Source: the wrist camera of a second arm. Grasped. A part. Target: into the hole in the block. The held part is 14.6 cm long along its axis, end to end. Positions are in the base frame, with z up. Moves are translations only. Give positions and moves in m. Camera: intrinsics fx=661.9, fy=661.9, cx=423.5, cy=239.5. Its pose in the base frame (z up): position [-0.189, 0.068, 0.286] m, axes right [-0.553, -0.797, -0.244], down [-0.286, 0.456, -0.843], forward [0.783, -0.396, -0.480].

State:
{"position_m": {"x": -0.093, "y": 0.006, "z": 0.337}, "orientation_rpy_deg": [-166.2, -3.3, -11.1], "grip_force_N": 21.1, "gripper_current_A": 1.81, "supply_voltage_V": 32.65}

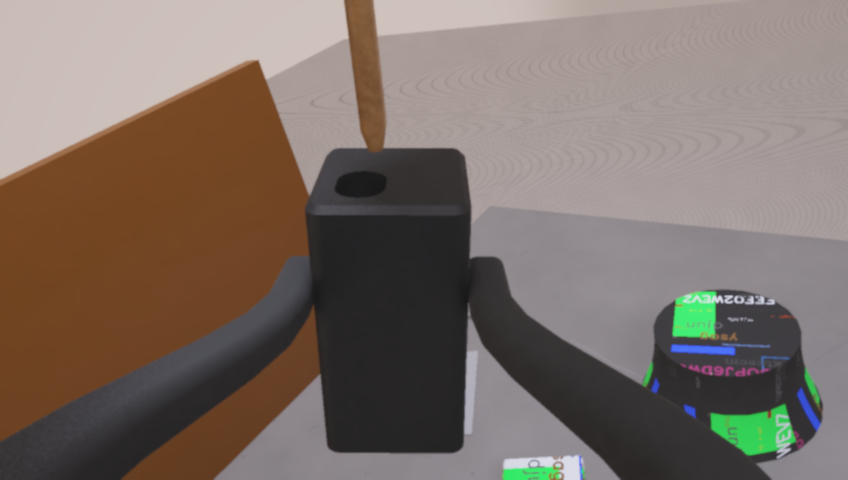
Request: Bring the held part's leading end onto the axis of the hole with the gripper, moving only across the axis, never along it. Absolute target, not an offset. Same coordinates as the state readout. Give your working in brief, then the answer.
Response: Now at {"x": -0.093, "y": 0.006, "z": 0.337}
Move by {"x": 0.004, "y": 0.001, "z": 0.001}
x: -0.093 + 0.004 = -0.089
y: 0.006 + 0.001 = 0.007
z: 0.337 + 0.001 = 0.338
Final answer: {"x": -0.089, "y": 0.007, "z": 0.338}
